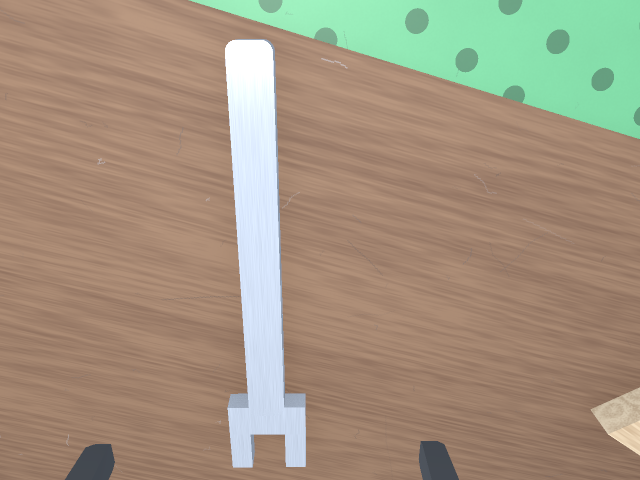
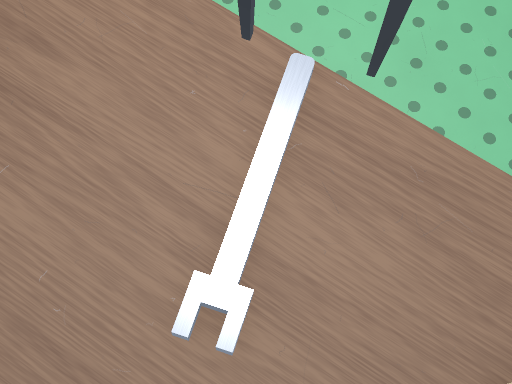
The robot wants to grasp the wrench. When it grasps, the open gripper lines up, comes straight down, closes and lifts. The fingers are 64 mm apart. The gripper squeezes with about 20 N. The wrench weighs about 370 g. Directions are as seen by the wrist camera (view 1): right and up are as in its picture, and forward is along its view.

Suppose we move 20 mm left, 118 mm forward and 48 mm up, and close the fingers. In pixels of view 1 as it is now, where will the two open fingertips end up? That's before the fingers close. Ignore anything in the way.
[178, 232] and [322, 231]

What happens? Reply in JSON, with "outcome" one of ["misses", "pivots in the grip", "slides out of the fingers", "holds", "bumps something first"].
{"outcome": "holds"}

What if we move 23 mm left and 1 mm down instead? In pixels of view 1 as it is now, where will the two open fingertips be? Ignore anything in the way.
[0, 458] and [308, 455]

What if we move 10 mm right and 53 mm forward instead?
[213, 380] and [416, 379]
